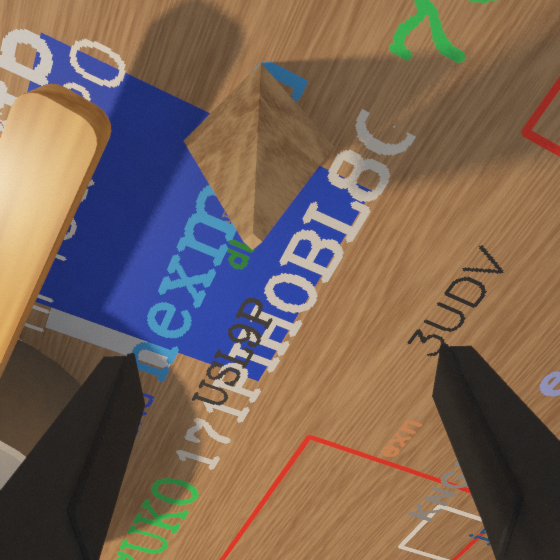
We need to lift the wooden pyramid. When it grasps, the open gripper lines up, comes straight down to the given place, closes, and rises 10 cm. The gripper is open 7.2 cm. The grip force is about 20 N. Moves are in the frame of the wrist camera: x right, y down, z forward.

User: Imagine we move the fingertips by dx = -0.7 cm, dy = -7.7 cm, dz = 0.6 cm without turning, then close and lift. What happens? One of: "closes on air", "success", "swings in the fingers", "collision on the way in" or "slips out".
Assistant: closes on air

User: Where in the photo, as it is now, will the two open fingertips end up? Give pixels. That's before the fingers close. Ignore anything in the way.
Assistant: (118, 73) and (401, 65)

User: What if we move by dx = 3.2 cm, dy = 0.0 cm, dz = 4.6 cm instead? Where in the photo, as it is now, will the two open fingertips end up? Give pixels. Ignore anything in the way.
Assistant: (275, 352) and (490, 345)

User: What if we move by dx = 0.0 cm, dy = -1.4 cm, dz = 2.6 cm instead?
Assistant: (164, 313) and (409, 306)
